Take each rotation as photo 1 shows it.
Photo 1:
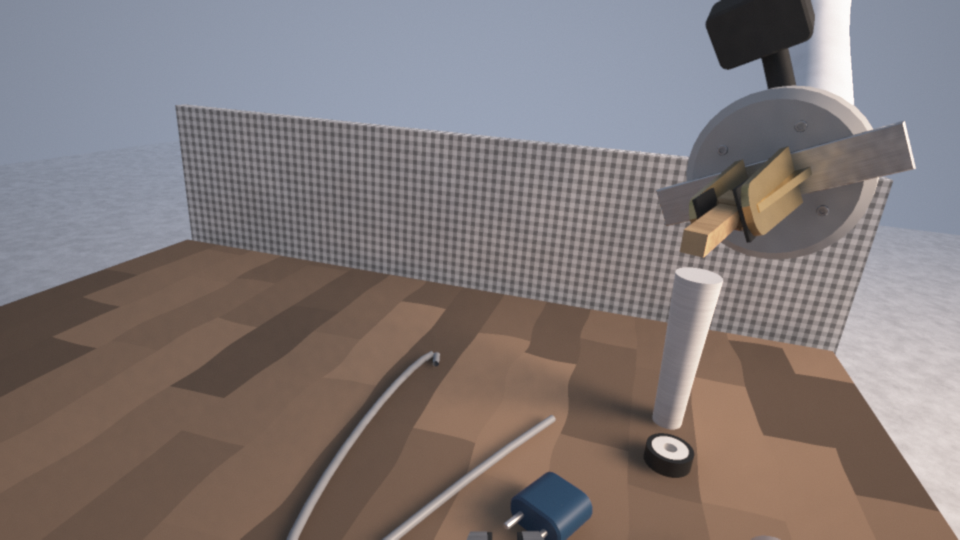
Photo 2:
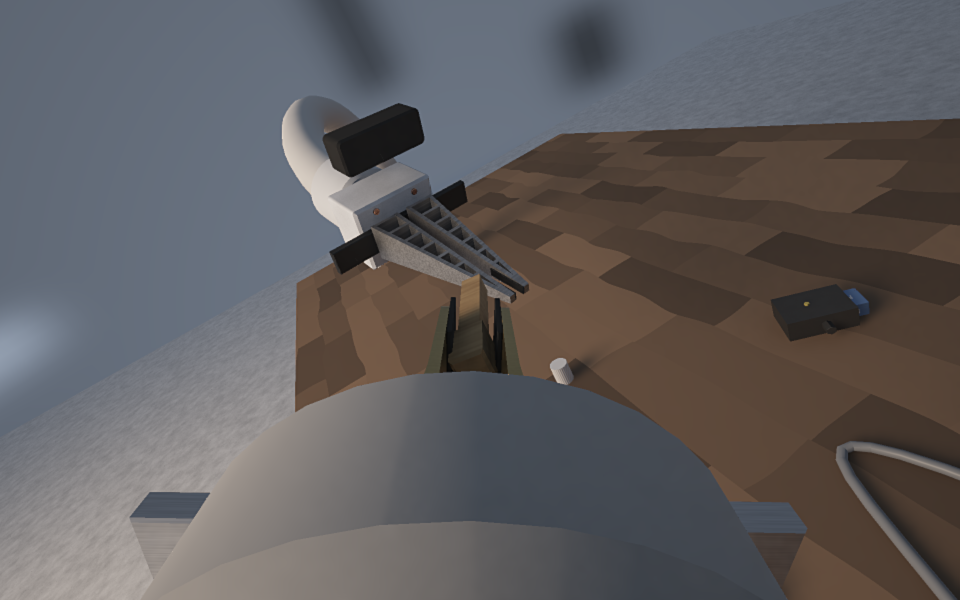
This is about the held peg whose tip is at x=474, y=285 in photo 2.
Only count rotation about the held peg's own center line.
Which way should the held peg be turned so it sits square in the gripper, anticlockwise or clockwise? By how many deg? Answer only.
anticlockwise, 25.9°
